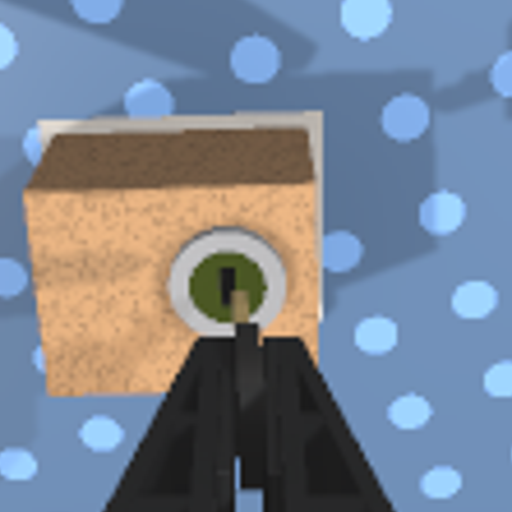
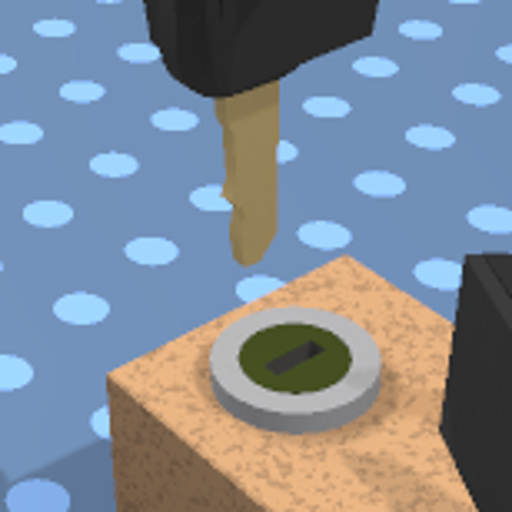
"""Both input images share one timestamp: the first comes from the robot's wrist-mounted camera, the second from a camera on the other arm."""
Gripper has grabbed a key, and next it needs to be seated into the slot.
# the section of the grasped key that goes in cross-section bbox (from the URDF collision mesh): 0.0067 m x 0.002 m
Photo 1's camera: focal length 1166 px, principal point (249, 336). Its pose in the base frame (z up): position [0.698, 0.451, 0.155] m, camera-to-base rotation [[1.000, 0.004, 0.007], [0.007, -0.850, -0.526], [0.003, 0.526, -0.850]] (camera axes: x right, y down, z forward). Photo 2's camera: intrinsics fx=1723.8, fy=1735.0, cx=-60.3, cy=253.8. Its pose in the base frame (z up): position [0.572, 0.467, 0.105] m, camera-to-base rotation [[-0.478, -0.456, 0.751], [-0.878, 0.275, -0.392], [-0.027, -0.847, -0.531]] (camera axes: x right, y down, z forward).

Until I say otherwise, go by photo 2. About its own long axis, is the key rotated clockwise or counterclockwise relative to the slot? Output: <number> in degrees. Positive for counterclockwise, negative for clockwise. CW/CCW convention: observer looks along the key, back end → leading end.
-2
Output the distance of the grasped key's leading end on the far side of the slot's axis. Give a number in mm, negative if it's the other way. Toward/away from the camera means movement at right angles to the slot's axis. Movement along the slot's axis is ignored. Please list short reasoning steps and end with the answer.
Photo 2: leading end at (247, 260), slot at (294, 357)
Photo 1: leading end at (239, 296), slot at (227, 287)
Let g be the gap along the axis, d the offset away from photo 2's camera, and s the offset to the right in photo 2
s ≈ -5.2 mm
In photo 2 it looks 10.5 mm out along the axis: 0.78 g + 0.63 d + 0.01 s = 10.5
In photo 1 it looks 1.9 mm across the axis (right is positive): 0.82 d - 0.58 s = 1.9
Solving: g = 14.6 mm, d = -1.4 mm
=> -1.4
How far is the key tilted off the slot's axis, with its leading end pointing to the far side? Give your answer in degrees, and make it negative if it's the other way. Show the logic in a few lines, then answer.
If it were straight, the key would be seen about 54° from end-on
It's seen about 58° from end-on
Its back end leans 58 - 54 = 4° to the far side, so its leading end points to the near side
=> -4
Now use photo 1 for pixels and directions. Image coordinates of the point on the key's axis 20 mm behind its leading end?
(245, 362)
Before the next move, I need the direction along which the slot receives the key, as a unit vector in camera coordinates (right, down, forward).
[0.00, -0.44, 0.90]
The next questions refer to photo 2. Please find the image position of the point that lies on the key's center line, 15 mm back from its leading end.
(246, 139)
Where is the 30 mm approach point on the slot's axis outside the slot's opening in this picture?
(295, 133)
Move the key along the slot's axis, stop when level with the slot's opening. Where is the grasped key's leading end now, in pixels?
(248, 365)
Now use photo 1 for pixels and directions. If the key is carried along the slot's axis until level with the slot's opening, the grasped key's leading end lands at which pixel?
(240, 259)
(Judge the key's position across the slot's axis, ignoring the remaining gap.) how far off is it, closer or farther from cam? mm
closer, 5.0 mm
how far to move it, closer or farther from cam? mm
farther, 5.0 mm
